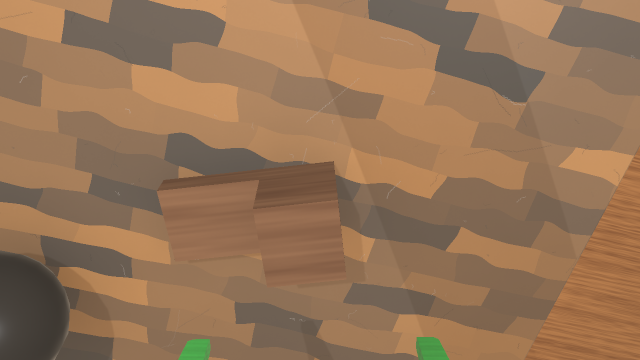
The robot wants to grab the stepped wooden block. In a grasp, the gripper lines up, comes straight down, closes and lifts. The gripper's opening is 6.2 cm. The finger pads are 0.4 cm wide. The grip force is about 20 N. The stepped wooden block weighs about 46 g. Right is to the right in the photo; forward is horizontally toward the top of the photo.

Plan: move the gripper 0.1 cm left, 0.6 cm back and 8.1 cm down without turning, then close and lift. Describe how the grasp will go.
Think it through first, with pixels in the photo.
Open fingertips: (241, 229) and (380, 228)
Their height above the table: 2.4 cm
Way in: clear.
The fingers overlap it by 1.8 cm from their tips.
Width at the pads: 3.4 cm
Once gripped, the pads press on it about 5° from head-on.
Weight: about 46 g
Center of mass: (276, 219), 1.2 cm horizontally from the middle of where it's gripped
The pads can hold that.
Answer: It's held firmly, and lifts cleanly.

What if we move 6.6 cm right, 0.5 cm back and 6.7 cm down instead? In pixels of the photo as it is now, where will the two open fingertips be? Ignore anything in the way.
(394, 242) and (540, 241)

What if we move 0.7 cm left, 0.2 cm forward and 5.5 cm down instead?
(216, 244) and (373, 243)
